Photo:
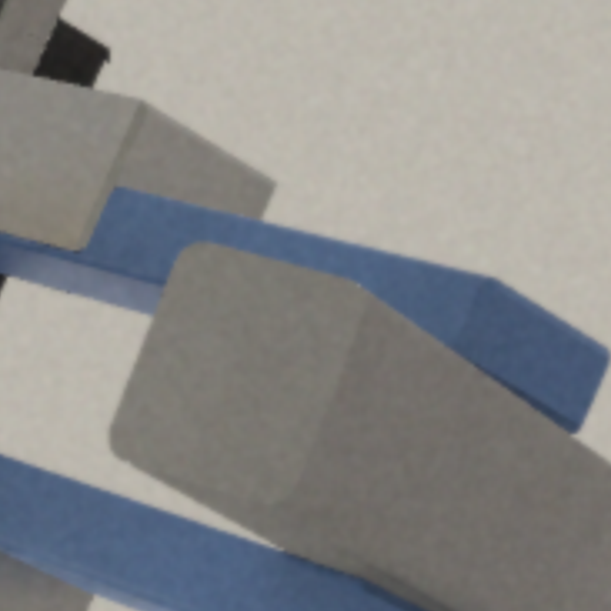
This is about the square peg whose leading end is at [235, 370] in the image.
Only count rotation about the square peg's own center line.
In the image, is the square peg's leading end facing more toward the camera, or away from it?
toward

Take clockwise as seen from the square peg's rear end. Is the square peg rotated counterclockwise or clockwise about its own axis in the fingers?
clockwise

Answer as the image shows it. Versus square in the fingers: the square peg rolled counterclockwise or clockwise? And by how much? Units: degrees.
3.0° counterclockwise
